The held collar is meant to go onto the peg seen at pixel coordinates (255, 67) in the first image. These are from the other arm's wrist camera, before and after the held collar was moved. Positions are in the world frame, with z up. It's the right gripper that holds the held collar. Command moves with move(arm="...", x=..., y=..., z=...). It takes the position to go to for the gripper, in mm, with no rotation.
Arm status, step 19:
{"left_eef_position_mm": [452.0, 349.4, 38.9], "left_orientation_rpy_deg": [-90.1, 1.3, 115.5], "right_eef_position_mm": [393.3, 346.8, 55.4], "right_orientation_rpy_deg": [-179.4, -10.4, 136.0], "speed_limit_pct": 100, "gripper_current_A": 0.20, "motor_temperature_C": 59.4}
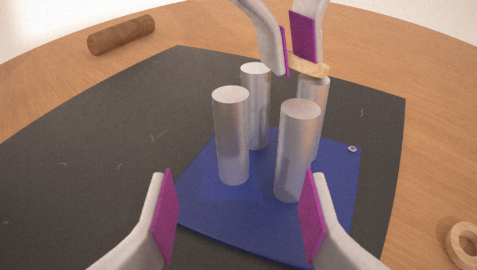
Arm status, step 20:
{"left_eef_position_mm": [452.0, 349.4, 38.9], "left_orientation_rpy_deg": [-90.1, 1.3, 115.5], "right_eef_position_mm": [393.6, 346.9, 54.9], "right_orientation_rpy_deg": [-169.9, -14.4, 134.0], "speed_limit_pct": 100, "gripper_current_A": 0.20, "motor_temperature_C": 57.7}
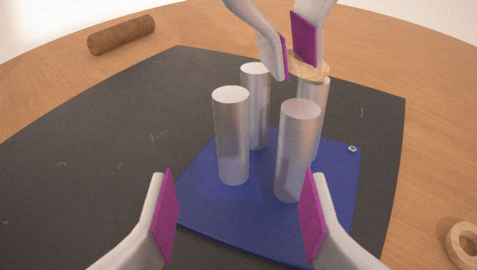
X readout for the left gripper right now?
452.0 mm
